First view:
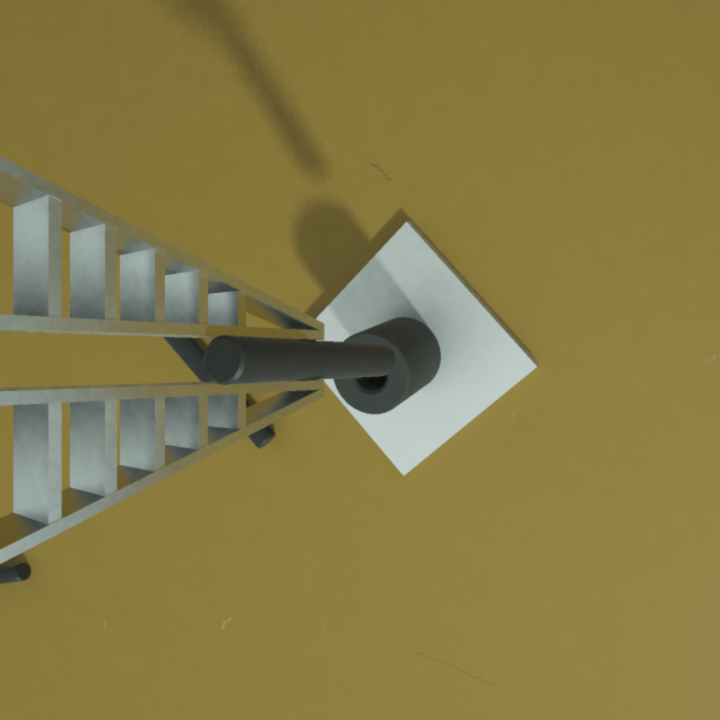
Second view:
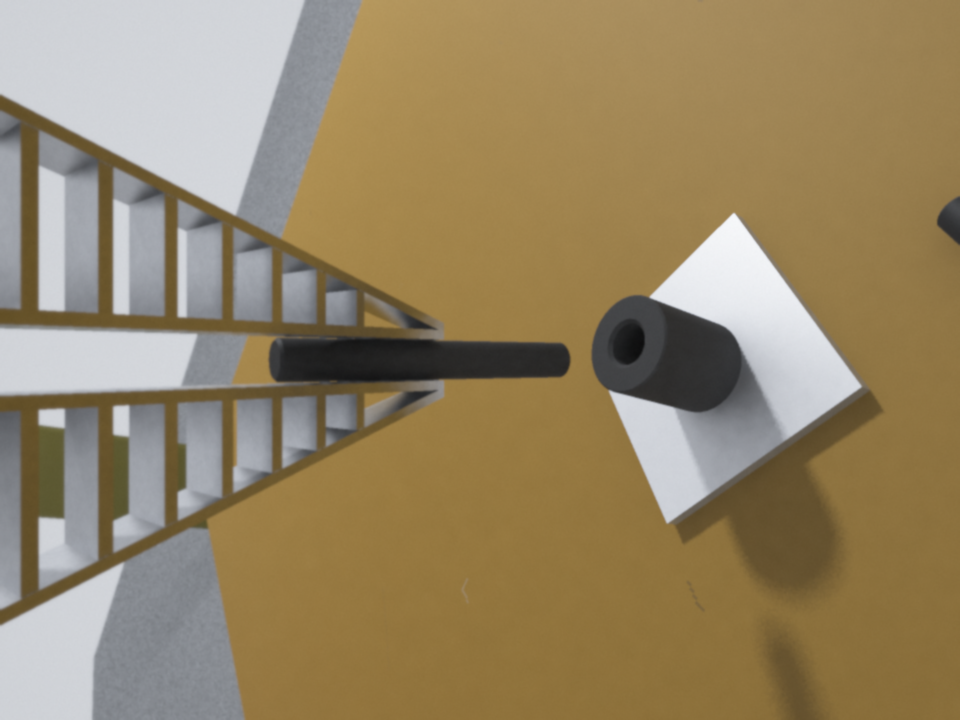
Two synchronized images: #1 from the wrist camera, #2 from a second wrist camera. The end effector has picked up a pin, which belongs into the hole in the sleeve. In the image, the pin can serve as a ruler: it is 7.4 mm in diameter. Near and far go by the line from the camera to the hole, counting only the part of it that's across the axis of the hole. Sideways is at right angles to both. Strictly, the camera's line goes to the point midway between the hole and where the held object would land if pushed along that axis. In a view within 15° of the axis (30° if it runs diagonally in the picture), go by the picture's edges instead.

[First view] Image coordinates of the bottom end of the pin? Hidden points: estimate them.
(381, 359)

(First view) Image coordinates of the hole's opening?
(369, 374)

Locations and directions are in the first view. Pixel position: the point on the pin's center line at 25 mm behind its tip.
(331, 359)

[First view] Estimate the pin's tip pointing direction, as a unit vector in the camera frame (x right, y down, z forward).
[0.42, 0.00, 0.91]

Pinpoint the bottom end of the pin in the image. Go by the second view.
(560, 360)

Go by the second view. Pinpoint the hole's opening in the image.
(625, 343)

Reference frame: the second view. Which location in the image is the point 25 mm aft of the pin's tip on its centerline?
(460, 360)

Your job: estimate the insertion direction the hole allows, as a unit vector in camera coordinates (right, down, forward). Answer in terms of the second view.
[0.81, 0.21, 0.55]

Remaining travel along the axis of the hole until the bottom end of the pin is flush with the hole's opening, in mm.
10.1 mm

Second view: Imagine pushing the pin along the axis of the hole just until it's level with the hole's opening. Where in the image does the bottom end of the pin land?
(594, 369)

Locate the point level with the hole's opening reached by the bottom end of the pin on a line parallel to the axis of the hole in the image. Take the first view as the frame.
(397, 351)

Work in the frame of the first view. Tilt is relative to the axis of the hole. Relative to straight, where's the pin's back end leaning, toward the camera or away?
It's leaning toward the camera.

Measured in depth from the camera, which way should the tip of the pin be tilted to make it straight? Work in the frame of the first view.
Toward the camera

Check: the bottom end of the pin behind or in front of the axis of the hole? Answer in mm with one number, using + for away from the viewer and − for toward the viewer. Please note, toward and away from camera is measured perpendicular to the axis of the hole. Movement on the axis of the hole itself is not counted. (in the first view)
-9.9

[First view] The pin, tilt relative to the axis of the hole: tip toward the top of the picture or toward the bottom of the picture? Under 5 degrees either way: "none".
down

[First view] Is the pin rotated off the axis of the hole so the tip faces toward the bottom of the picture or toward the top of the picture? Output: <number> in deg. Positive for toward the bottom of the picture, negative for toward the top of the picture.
10.4
